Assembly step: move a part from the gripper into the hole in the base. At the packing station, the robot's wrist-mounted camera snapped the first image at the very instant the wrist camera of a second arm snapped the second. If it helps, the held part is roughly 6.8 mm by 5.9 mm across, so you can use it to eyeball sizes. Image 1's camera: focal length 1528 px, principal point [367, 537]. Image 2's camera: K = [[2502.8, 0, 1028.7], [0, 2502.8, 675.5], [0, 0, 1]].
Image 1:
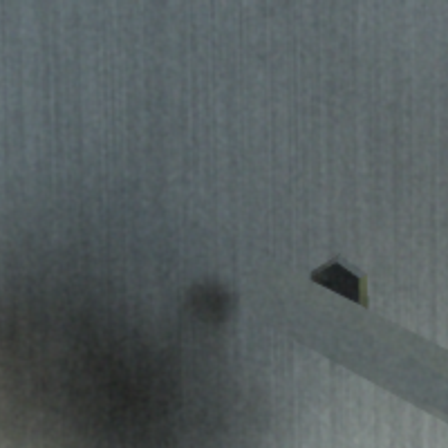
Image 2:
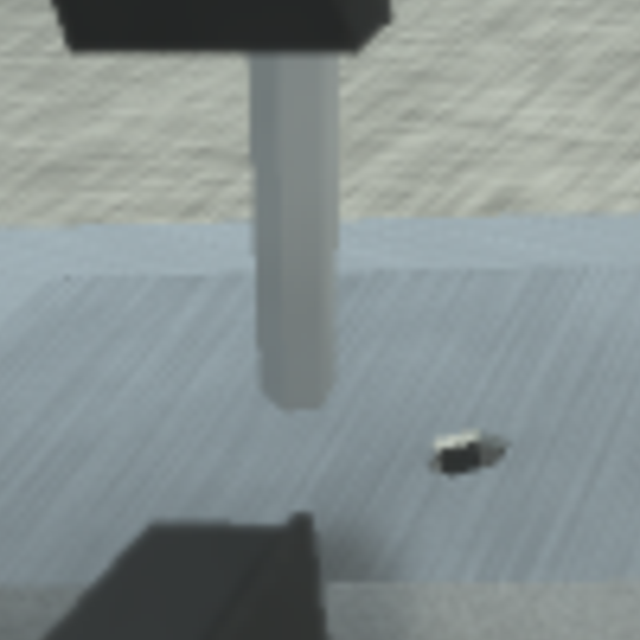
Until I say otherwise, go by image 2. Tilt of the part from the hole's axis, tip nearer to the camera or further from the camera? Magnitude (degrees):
Further, 30°
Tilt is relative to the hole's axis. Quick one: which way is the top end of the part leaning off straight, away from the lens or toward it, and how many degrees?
Toward the lens, 30°
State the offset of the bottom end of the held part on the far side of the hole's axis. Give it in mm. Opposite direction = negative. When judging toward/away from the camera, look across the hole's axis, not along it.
4.5
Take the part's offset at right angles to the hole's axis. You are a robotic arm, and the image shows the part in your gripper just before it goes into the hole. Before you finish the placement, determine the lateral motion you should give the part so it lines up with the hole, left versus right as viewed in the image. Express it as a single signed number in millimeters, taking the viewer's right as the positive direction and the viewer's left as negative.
+13.1 mm
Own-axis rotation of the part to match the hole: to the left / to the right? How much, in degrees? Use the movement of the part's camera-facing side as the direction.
Right, 5°
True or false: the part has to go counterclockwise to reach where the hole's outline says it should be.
True.
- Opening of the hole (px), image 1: [339, 291]
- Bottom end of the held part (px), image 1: [260, 287]
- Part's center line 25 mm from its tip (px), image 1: [420, 372]
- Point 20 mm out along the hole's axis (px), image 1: [425, 276]
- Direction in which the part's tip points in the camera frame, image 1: [-0.69, -0.44, 0.57]
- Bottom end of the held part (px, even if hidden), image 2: [297, 386]
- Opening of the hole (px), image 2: [464, 452]
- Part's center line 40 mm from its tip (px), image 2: [294, 78]
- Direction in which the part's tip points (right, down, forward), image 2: [-0.24, 0.49, 0.84]
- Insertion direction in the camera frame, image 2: [0.06, 0.83, 0.55]
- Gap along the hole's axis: 7.4 mm
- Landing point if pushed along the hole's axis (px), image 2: [315, 458]
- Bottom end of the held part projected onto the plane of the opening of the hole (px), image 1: [233, 293]
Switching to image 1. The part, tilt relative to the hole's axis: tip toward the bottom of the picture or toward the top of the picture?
Up
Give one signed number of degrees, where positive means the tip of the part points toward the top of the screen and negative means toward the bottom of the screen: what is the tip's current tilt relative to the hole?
27
